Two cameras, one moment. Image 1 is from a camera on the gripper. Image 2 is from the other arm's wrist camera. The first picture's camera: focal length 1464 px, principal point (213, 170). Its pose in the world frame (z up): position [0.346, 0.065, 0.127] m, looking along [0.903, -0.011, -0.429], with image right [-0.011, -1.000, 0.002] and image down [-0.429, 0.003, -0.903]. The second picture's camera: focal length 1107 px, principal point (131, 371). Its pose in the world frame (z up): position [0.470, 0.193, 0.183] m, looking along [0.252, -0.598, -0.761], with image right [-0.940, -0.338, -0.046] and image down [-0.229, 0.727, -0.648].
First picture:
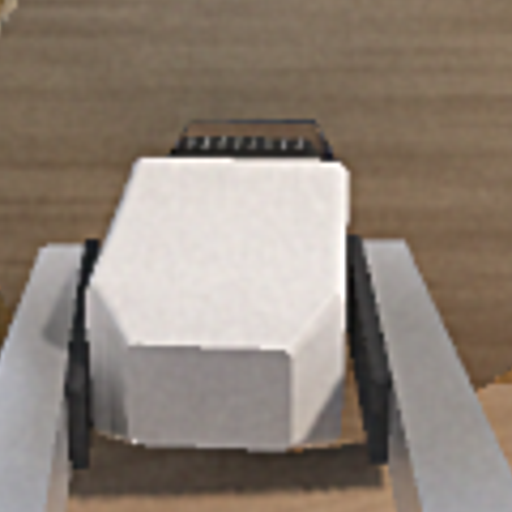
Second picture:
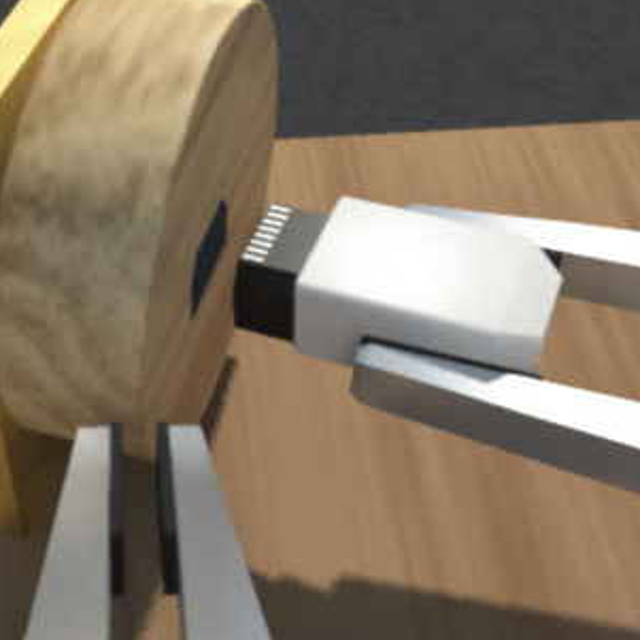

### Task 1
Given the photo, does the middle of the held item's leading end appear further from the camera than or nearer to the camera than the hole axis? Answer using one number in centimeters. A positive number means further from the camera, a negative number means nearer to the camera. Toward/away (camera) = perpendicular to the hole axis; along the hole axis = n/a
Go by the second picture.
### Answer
-0.2
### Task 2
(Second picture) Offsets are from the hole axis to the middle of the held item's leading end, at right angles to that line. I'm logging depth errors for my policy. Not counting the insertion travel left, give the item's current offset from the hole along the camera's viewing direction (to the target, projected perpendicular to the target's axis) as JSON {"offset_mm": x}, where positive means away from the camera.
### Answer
{"offset_mm": -2}
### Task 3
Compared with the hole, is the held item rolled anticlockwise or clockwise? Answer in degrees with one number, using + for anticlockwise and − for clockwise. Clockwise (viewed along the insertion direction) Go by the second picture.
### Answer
1
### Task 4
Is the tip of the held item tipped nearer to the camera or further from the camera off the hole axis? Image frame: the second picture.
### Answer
Further
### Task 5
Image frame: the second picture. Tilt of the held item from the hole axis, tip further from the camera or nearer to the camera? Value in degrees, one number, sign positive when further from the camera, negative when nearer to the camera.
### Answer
7
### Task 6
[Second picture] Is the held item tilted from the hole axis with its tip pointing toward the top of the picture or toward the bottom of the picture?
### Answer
Up
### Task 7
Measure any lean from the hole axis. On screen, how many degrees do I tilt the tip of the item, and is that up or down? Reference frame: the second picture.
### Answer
2°, down
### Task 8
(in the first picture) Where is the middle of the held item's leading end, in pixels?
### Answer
(247, 187)
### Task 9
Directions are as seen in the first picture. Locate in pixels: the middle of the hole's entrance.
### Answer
(251, 172)
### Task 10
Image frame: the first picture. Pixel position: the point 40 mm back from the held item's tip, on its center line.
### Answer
(216, 351)
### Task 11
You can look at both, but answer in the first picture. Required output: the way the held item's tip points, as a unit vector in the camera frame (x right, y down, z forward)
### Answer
[0.09, -0.37, 0.92]
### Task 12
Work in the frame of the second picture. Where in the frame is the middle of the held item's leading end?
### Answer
(255, 258)
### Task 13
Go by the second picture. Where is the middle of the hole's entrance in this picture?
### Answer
(209, 253)
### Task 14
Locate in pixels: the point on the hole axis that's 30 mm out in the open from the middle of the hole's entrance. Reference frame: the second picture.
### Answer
(380, 289)
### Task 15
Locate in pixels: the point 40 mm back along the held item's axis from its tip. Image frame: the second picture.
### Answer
(492, 316)
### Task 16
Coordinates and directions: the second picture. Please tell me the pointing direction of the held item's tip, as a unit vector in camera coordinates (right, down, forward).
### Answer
[-0.90, -0.26, 0.36]
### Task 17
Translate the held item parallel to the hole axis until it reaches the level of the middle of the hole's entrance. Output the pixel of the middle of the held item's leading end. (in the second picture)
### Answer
(207, 248)
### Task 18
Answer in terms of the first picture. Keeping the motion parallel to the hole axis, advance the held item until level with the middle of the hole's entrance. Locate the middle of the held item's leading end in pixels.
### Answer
(244, 157)
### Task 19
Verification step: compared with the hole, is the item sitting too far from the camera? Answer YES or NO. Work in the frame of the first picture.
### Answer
NO
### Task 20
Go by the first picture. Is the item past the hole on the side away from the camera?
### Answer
No
